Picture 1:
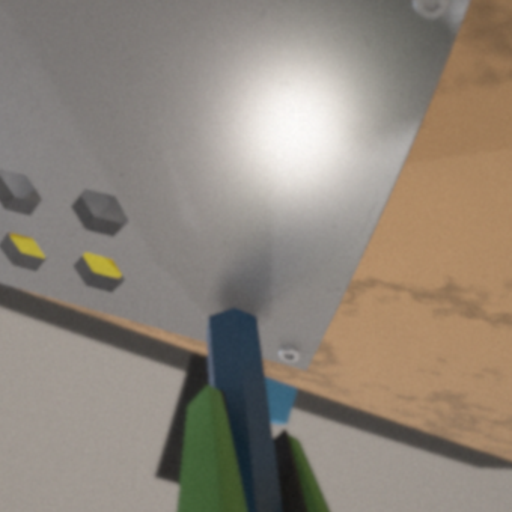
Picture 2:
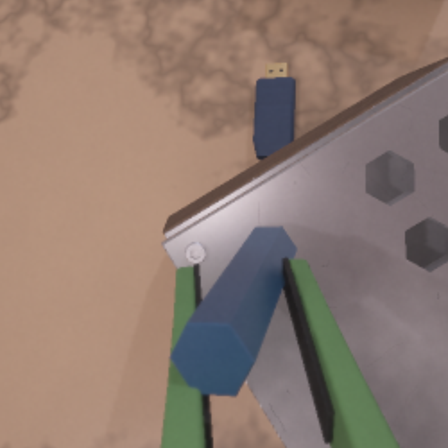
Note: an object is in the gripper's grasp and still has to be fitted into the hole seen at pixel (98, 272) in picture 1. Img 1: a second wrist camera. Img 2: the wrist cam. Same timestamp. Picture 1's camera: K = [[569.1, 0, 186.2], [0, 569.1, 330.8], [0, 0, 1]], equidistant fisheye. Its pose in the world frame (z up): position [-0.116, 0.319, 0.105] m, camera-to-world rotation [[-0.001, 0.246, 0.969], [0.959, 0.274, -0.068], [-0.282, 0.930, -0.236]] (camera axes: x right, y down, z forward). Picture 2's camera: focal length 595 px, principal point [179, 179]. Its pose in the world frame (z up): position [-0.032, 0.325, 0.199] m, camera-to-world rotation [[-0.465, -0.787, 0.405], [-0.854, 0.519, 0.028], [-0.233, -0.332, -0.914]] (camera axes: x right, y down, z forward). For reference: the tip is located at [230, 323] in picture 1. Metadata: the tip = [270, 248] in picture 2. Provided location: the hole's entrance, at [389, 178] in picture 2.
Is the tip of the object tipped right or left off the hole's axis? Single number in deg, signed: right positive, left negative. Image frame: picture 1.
-17
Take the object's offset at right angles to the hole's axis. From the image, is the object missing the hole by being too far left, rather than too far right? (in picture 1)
No
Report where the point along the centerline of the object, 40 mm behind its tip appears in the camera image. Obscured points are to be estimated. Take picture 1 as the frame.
[249, 508]
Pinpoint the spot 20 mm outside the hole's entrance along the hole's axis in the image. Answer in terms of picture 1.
[63, 342]
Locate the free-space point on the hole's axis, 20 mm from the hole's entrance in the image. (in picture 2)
[426, 180]
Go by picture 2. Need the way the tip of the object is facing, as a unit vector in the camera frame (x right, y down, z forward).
[0.29, -0.16, 0.94]
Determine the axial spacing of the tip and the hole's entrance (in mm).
3.0 mm
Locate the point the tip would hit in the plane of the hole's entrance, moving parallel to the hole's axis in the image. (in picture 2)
[268, 246]
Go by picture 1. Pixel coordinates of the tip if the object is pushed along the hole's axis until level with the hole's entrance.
[233, 313]
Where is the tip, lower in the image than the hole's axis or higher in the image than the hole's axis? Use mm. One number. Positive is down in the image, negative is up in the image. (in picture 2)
15.1
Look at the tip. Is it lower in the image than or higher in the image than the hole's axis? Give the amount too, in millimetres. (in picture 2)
lower, 15.1 mm
